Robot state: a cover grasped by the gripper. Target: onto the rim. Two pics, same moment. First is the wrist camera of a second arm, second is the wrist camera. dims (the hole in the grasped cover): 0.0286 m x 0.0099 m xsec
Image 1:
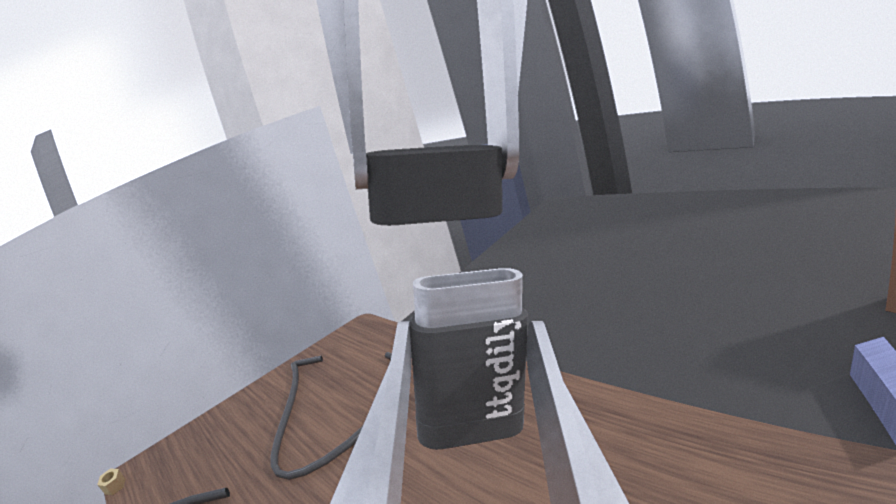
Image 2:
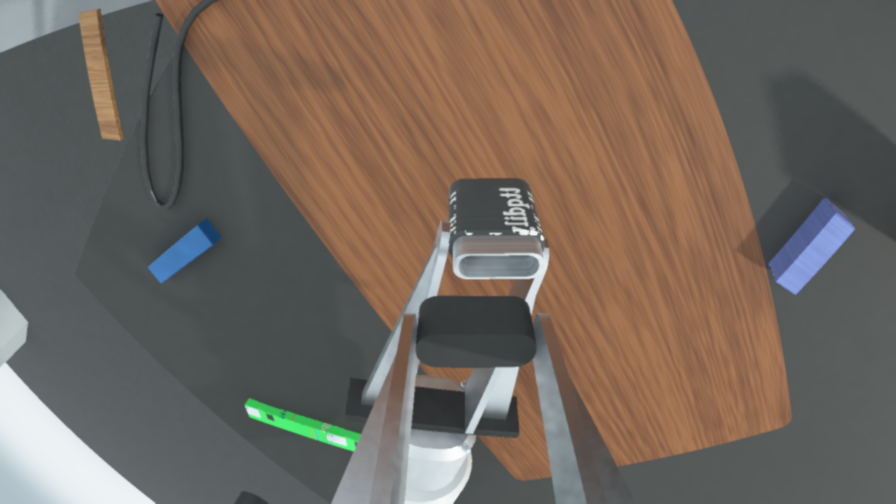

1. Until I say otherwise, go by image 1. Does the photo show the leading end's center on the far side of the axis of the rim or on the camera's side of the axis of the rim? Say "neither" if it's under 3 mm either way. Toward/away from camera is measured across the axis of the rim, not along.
camera's side
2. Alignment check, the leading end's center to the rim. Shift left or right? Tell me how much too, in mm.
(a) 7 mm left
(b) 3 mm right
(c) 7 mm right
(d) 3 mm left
c
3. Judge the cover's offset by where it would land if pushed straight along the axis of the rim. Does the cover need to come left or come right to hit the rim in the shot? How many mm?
Right, 7 mm
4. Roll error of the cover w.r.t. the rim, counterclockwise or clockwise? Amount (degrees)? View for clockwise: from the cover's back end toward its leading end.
0.9 degrees clockwise
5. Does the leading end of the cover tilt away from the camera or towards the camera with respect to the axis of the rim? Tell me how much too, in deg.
0.0 degrees
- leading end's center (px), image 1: [436, 215]
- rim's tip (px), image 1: [468, 278]
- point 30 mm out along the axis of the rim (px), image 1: [465, 158]
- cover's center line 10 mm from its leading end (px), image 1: [435, 173]
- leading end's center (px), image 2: [474, 312]
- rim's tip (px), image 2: [499, 266]
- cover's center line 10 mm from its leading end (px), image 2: [475, 337]
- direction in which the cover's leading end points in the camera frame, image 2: [0.01, -0.56, 0.83]
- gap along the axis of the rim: 17 mm
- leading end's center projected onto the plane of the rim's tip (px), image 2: [472, 274]
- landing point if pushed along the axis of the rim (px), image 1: [439, 286]
